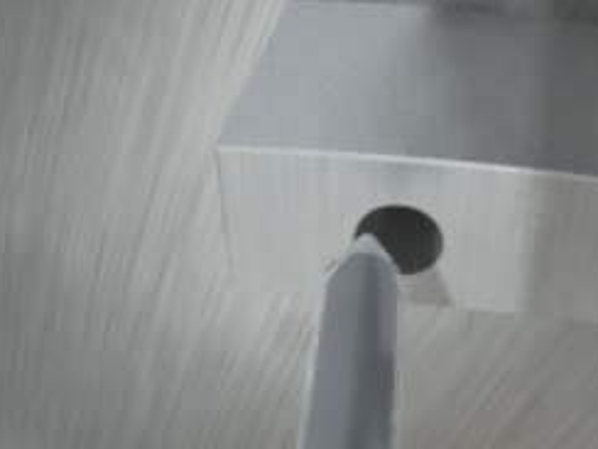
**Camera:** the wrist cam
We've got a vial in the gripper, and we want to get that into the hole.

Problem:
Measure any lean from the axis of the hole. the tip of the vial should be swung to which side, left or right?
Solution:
right
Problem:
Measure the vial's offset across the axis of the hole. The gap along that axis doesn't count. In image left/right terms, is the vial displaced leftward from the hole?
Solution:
Yes
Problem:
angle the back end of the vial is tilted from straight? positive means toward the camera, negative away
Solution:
+3°
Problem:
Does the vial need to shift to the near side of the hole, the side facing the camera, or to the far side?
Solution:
far
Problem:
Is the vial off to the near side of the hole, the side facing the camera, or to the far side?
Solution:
near
